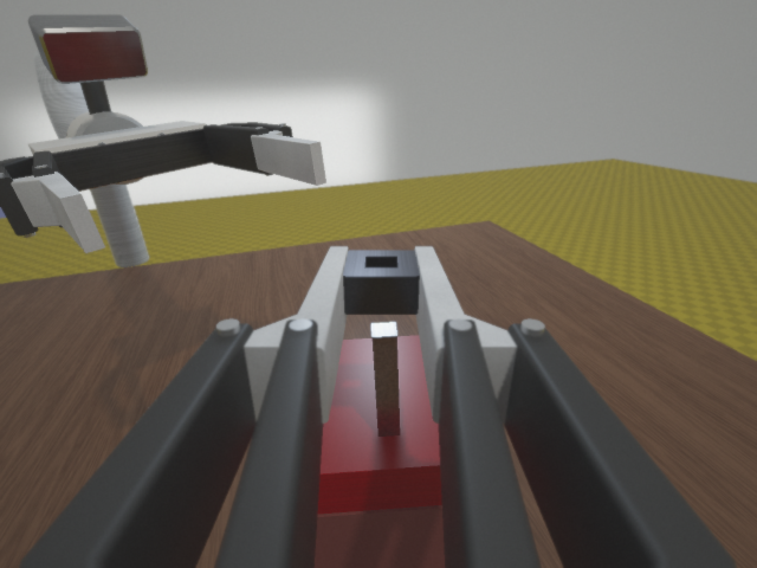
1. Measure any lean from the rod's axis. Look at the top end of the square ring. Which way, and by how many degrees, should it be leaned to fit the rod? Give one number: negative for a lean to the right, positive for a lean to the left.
+2°
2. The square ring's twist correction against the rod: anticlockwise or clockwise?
The twist correction is anticlockwise.
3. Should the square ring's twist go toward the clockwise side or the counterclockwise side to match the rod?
counterclockwise
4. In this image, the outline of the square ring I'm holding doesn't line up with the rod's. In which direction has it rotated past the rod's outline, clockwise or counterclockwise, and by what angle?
Clockwise, 3°.
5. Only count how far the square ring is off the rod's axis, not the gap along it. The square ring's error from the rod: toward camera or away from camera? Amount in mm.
Away from camera, 1 mm.
